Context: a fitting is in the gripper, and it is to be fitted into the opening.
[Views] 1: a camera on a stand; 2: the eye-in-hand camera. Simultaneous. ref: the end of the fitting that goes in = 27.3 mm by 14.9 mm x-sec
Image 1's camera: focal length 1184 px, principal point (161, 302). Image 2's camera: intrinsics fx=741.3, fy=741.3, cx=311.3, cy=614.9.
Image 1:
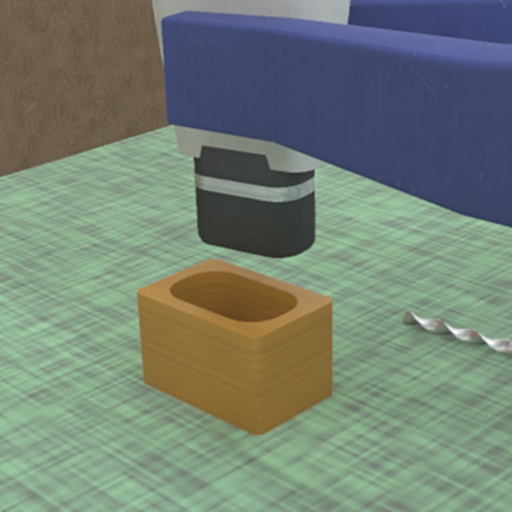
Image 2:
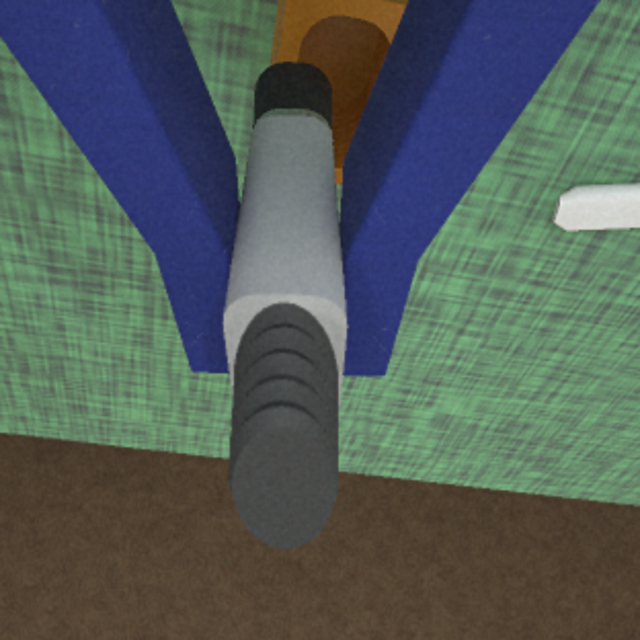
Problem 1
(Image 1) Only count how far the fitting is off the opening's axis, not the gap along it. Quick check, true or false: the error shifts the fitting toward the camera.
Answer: False

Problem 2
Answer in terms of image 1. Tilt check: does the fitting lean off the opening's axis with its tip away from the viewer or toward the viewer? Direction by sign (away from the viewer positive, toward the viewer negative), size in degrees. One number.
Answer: -1.1

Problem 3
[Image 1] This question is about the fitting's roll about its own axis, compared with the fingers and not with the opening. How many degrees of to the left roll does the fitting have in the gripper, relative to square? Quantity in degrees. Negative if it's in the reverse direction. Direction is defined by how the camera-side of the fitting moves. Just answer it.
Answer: 0.0

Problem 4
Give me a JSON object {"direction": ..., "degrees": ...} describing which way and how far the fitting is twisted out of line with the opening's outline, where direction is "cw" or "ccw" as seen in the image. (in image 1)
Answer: {"direction": "ccw", "degrees": 9.2}

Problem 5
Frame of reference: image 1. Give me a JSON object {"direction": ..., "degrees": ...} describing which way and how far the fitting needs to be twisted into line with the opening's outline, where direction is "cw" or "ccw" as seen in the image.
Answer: {"direction": "cw", "degrees": 9.2}
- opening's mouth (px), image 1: (232, 295)
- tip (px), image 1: (256, 241)
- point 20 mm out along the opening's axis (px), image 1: (229, 211)
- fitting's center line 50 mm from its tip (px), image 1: (248, 16)
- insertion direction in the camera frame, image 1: [0.06, 0.91, 0.41]
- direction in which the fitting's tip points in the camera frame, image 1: [0.06, 0.92, 0.40]
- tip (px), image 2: (293, 129)
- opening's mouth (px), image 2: (336, 99)
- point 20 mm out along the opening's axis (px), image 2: (338, 169)
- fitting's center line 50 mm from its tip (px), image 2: (288, 331)
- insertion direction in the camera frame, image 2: [0.00, -0.94, 0.35]
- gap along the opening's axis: 10 mm
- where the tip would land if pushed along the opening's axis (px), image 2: (294, 94)
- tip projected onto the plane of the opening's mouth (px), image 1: (257, 282)
